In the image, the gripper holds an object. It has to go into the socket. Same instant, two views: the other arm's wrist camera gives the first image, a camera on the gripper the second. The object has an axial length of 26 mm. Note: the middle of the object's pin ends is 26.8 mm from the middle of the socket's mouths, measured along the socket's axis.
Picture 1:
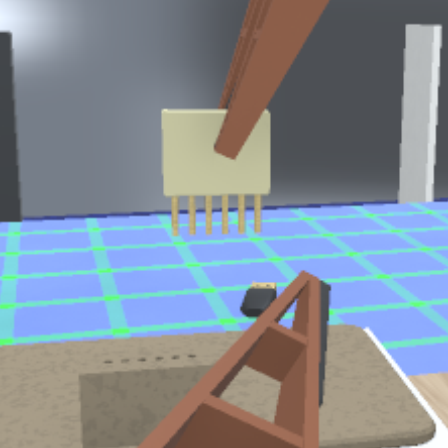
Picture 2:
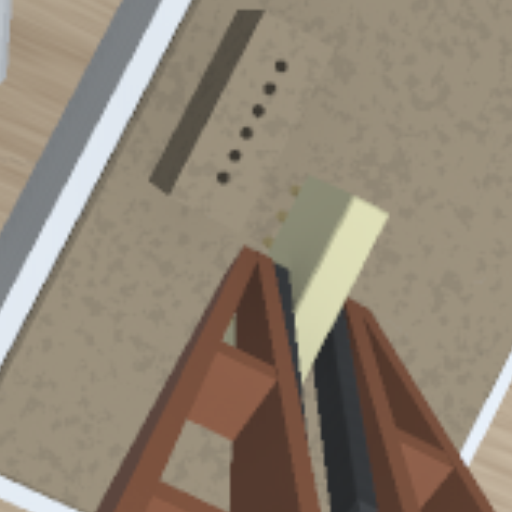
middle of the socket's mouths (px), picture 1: (150, 358)
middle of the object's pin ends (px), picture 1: (217, 233)
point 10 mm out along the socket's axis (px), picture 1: (149, 314)
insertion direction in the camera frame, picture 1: [-0.03, 0.97, 0.23]
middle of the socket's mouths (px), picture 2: (252, 122)
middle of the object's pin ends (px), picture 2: (261, 254)
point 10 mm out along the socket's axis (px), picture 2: (270, 128)
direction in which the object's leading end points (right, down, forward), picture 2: [-0.19, -0.06, 0.98]
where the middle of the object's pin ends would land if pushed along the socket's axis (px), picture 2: (215, 221)
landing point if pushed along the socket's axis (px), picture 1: (217, 350)

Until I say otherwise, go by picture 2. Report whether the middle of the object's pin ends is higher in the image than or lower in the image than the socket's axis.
lower

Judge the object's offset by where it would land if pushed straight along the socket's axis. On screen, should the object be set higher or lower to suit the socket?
higher

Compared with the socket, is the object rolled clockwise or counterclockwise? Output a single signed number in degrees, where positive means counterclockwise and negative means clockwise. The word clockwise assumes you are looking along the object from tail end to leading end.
0

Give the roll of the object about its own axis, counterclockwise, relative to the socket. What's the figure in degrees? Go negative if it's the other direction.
0

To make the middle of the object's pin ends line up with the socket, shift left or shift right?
right

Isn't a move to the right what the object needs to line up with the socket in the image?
Yes

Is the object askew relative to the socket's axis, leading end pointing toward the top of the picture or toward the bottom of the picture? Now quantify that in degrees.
0°
